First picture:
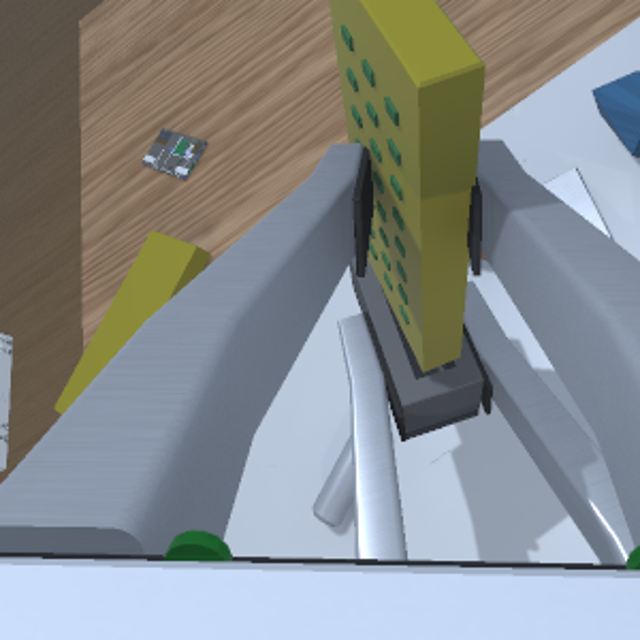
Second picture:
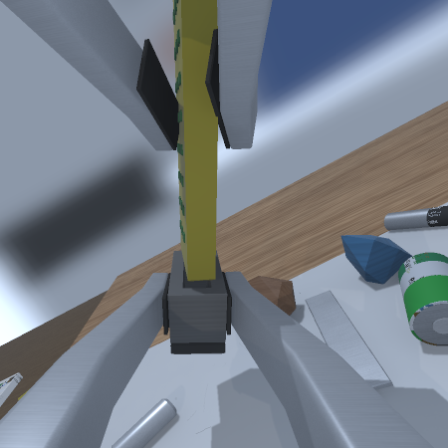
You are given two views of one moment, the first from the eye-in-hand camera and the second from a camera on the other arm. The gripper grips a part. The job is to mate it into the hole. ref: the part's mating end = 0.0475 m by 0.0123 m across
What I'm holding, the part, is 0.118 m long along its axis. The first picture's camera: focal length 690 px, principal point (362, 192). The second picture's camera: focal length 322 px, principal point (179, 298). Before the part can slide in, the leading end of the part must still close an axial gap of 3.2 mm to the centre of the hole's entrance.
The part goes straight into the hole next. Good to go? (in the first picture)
No. Turn the part 5° clockwise, as seen from its rear end. Then guide it straight in.
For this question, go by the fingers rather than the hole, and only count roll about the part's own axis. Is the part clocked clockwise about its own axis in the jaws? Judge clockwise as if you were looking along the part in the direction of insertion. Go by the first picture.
no
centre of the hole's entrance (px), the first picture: (409, 306)
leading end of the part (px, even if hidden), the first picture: (409, 301)
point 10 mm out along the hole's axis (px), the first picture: (408, 290)
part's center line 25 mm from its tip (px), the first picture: (407, 259)
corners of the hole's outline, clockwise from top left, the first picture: (368, 252), (404, 241), (456, 366), (415, 379)
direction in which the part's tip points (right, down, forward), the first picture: [0.08, 0.61, 0.79]
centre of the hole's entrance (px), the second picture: (196, 268)
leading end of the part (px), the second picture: (196, 262)
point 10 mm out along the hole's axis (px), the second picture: (195, 249)
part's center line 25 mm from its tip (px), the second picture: (195, 213)
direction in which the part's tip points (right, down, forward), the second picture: [0.03, 0.89, 0.45]
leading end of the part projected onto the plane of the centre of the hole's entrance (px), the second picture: (196, 268)
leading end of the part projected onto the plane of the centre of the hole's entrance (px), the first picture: (409, 305)
